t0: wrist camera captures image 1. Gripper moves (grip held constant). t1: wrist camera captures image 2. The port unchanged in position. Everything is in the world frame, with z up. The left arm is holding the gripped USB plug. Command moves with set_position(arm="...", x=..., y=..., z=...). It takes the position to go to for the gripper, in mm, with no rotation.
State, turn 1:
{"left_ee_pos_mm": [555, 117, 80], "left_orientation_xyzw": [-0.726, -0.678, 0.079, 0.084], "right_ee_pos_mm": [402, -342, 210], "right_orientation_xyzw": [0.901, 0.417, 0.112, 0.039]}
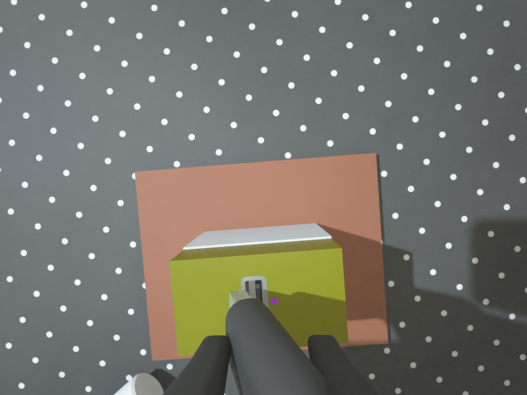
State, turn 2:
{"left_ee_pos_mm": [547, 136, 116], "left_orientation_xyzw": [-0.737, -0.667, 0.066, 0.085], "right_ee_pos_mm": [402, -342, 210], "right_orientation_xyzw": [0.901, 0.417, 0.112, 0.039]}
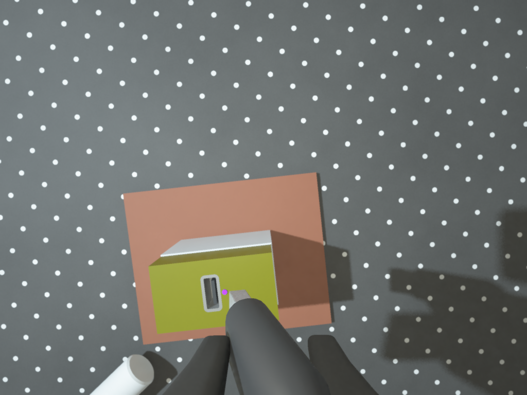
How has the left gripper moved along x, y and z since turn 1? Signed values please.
[-8, 19, 36]
